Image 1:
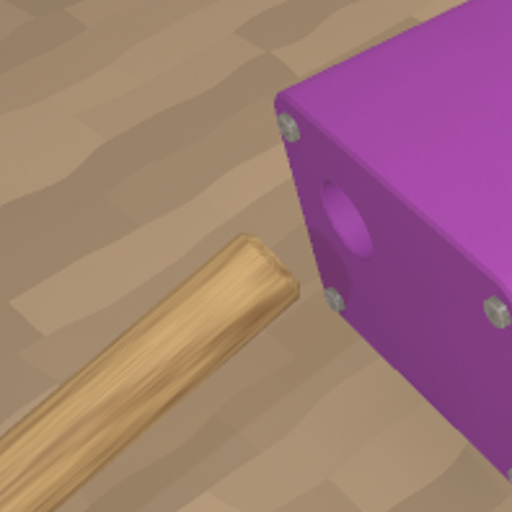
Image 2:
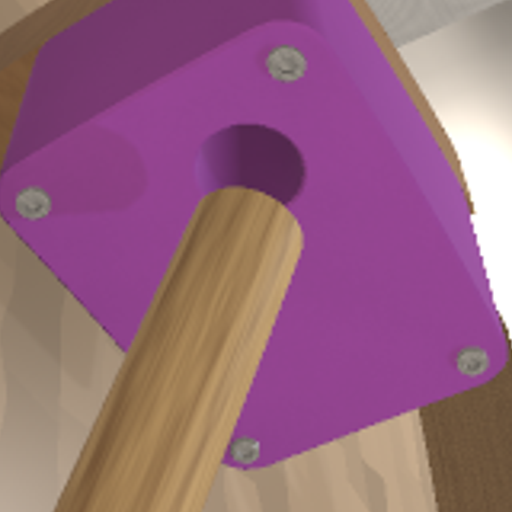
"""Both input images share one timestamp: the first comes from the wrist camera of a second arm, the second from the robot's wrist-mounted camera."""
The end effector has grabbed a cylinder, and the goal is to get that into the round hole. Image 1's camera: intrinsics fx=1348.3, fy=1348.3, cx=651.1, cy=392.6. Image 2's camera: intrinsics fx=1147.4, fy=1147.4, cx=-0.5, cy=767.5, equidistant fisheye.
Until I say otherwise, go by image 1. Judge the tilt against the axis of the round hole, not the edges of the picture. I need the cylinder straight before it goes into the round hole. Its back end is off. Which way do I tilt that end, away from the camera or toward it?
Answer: Toward the camera.
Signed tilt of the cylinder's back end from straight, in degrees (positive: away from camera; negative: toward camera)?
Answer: +13°
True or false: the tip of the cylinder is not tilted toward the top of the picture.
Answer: False
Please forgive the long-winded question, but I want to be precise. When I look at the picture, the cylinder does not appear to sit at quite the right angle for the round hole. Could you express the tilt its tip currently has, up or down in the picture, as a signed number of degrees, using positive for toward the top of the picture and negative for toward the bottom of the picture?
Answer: +12°
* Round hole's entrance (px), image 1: (346, 221)
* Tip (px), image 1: (277, 258)
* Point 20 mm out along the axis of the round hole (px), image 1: (232, 283)
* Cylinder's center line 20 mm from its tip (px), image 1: (174, 348)
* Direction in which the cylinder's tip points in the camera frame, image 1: [0.72, -0.68, 0.16]
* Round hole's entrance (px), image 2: (249, 172)
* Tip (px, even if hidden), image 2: (251, 223)
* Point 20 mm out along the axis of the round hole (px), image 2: (252, 258)
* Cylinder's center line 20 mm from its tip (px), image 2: (201, 339)
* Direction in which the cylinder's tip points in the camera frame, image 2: [0.38, -0.88, 0.29]
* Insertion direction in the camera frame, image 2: [0.15, -0.86, 0.50]
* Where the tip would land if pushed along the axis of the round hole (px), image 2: (249, 172)
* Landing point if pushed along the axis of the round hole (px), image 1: (346, 221)
